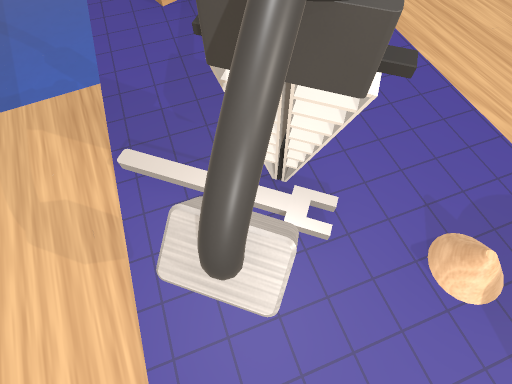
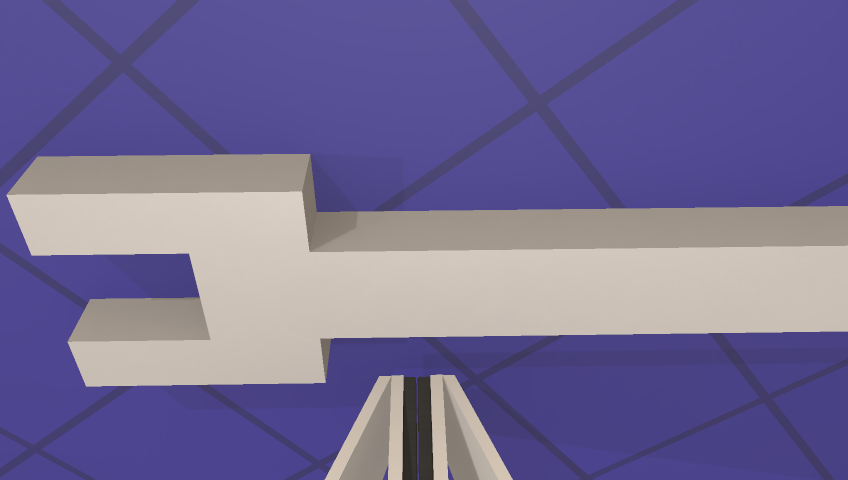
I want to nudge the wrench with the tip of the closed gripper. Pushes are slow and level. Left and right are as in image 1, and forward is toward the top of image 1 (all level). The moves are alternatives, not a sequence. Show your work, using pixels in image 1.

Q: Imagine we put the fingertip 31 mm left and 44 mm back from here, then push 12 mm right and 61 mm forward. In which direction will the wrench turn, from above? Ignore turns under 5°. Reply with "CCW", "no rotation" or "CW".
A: Center of mass: (231, 189)
Path: (237, 228) to (256, 153)
Looking along the push, its line passes 11 mm right of the center of mass.
Pushing on the right turns it counterclockwise.
Answer: CCW

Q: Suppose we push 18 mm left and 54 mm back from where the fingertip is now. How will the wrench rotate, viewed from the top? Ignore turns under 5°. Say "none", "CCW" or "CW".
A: Center of mass: (231, 189)
Path: (282, 171) to (257, 243)
Looking along the push, its line passes 30 mm left of the center of mass.
Pushing on the left turns it clockwise.
Answer: CW

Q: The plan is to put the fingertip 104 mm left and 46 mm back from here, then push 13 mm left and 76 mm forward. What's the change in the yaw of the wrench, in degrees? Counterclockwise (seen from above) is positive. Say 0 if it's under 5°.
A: Center of mass: (231, 189)
Path: (126, 230) to (130, 140)
Looking along the push, its line passes 72 mm left of the center of mass.
Pushing on the left turns it clockwise.
Answer: -15
